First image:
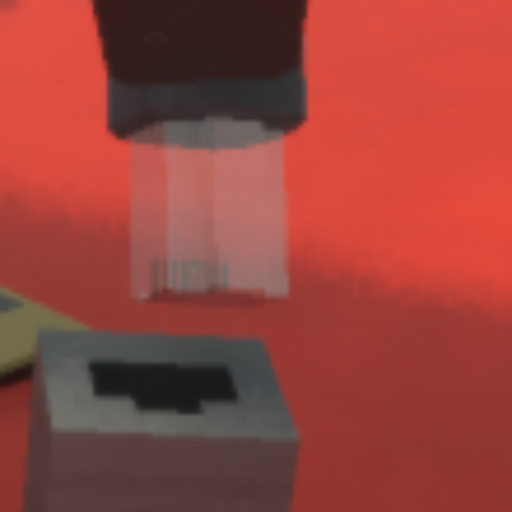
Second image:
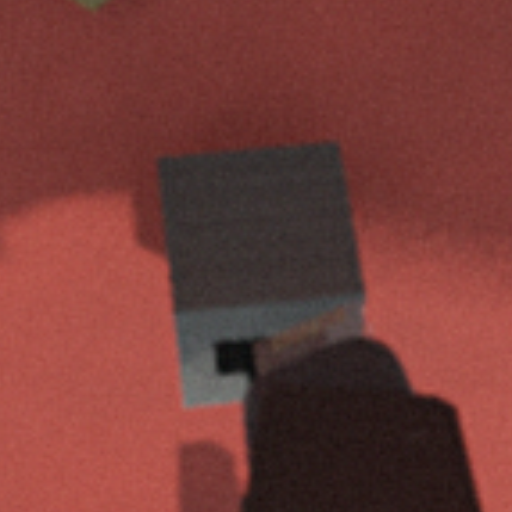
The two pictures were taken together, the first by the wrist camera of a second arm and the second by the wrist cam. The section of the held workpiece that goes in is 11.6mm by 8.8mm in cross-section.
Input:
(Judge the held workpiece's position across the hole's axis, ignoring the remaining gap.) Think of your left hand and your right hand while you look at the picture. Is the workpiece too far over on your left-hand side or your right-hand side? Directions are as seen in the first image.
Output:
It's too far over on the right-hand side.
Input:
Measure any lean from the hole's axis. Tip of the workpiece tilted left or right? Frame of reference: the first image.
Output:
Right
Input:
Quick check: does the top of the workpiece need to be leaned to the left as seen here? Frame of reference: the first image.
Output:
No.
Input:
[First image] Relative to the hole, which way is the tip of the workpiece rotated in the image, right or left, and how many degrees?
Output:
Right, 7 degrees
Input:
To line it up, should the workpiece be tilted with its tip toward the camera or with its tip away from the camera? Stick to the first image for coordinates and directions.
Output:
Tilt it 32° with its tip away from the camera.
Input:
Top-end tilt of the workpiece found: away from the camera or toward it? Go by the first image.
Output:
The top end is tilted 32° away from the camera.
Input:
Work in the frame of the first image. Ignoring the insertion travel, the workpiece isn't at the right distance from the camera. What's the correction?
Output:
Bring it closer to the camera.
